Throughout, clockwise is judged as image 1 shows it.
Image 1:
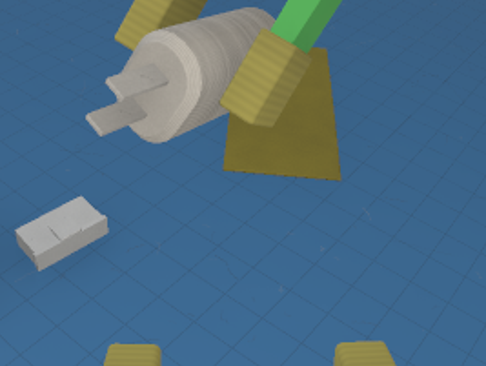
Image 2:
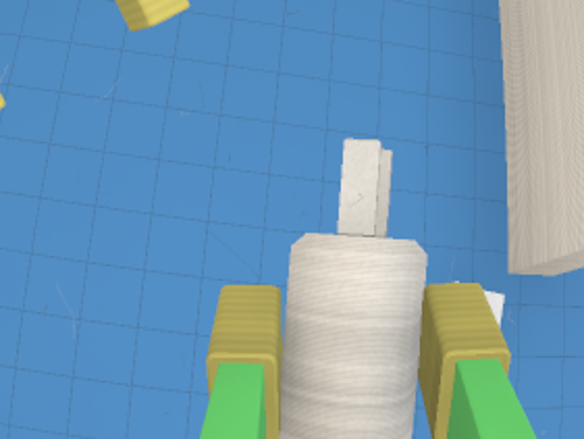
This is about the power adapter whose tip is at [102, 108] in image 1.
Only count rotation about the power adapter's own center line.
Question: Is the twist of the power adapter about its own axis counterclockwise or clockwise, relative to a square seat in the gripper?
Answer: clockwise
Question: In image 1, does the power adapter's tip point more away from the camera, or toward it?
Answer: toward
